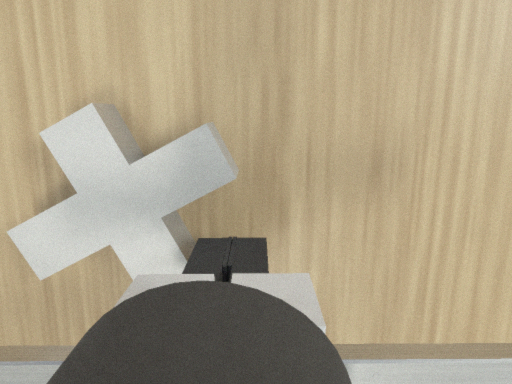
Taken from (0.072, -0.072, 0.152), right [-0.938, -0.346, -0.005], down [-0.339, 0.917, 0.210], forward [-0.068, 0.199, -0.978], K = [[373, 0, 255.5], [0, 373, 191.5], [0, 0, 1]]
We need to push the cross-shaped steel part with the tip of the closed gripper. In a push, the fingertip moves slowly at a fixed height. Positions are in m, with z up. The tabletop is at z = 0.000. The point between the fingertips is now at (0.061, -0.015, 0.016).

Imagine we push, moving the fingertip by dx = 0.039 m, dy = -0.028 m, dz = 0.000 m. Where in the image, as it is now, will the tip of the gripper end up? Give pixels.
(158, 158)

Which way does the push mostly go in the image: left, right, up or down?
up

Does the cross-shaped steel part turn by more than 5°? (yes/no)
yes

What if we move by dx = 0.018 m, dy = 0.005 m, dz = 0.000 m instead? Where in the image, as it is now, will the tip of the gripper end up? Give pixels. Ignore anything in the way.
(185, 258)
